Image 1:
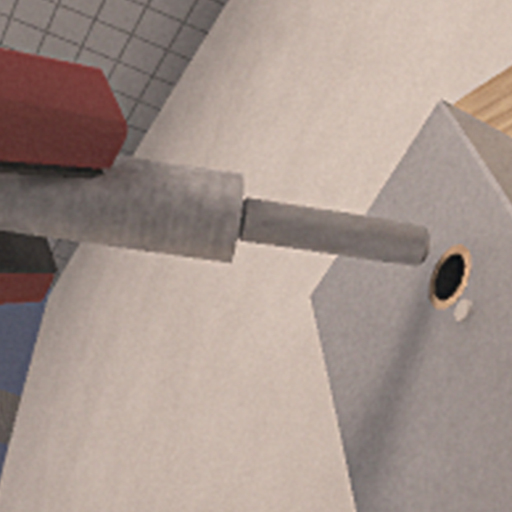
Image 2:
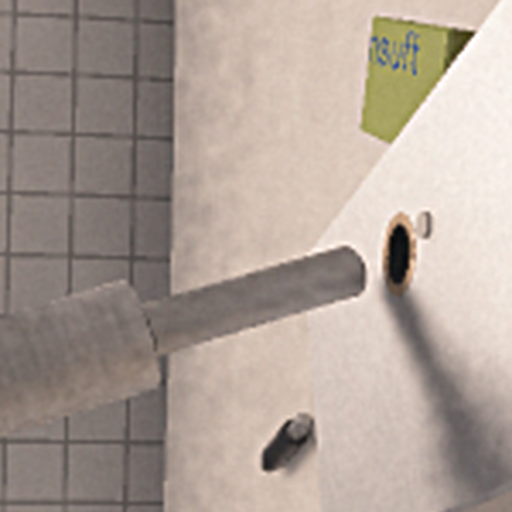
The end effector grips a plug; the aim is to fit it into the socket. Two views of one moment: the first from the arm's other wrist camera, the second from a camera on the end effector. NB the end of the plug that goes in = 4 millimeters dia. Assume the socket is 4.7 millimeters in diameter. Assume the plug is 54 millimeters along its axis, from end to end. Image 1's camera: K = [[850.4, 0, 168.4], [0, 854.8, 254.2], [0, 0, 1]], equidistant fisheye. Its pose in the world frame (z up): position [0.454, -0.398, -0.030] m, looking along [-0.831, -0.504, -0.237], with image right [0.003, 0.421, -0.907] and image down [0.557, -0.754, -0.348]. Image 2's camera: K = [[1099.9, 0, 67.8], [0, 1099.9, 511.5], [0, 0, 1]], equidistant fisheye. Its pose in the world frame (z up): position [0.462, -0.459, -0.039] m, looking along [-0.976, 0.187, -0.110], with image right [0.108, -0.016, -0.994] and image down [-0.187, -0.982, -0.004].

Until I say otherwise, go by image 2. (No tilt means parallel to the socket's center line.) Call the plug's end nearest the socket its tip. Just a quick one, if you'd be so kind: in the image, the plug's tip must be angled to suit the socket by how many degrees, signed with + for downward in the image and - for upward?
+18°

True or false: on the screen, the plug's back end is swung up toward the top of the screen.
False
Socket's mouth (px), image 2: (399, 254)
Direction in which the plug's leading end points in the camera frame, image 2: [0.95, -0.31, 0.08]
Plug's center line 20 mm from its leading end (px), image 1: (215, 215)
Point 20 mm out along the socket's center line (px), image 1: (259, 194)
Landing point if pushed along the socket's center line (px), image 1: (440, 253)
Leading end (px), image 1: (425, 246)
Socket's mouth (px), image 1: (449, 277)
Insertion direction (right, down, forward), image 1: [0.91, 0.35, 0.24]
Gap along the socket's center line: 0.19 cm
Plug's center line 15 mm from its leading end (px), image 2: (177, 322)
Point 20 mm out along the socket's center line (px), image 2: (133, 237)
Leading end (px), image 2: (359, 268)

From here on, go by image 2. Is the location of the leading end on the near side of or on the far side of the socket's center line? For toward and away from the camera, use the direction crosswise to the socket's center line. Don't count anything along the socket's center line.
Far side
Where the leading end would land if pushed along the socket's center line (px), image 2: (381, 270)

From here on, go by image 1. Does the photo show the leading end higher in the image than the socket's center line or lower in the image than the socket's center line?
Higher

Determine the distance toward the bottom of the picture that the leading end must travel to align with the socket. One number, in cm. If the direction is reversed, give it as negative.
0.16
